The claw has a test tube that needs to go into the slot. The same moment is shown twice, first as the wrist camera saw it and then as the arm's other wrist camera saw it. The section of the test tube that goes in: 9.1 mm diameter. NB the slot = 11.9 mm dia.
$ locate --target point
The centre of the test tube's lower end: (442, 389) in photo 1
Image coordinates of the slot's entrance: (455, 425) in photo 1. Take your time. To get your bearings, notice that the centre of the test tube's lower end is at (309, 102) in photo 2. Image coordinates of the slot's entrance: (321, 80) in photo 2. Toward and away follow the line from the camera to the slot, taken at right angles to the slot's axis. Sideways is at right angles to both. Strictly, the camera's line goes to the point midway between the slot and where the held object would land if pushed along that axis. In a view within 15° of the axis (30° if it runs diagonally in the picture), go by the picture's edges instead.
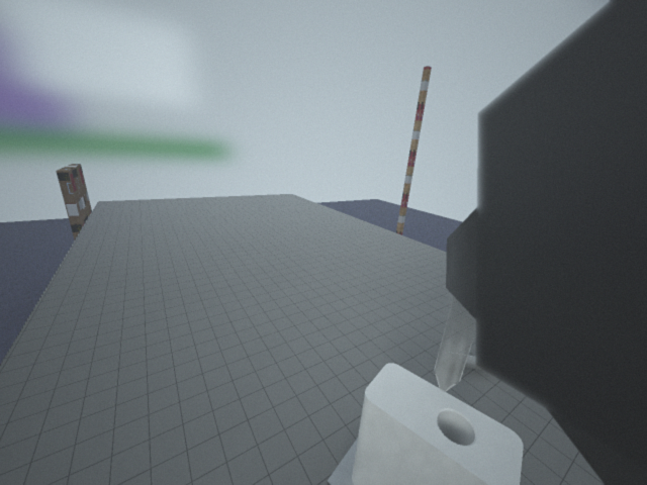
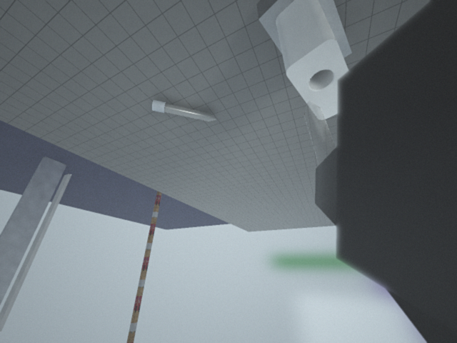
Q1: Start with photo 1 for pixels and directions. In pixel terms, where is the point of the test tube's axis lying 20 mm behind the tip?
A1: (454, 348)
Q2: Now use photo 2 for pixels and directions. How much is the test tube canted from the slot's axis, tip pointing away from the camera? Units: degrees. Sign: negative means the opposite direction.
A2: 1
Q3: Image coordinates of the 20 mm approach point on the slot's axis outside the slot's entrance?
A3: (330, 108)
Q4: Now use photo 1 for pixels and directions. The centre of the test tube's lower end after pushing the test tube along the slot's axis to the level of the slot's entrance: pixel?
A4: (441, 393)
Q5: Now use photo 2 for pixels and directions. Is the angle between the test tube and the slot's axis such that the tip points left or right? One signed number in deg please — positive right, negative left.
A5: -2
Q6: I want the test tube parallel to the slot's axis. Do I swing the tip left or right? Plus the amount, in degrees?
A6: 2 degrees right
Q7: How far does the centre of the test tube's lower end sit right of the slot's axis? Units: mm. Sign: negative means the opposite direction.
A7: -8.4
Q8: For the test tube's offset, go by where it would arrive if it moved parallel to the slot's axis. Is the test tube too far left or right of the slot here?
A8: left
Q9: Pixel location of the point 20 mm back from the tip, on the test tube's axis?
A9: (318, 129)
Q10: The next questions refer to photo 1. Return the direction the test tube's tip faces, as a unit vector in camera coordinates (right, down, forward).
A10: [-0.04, 0.93, 0.37]
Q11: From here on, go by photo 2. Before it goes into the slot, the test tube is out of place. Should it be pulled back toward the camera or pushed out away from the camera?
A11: Pulled back
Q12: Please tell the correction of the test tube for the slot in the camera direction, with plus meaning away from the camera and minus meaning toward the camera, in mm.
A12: -9.4 mm
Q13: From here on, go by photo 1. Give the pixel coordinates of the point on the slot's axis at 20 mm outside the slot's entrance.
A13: (470, 381)
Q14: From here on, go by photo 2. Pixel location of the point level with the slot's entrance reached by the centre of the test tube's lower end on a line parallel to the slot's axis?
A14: (308, 100)
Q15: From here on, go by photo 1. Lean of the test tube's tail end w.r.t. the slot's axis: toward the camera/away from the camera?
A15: toward
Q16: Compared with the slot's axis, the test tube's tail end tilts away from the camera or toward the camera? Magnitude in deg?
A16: 2 degrees toward
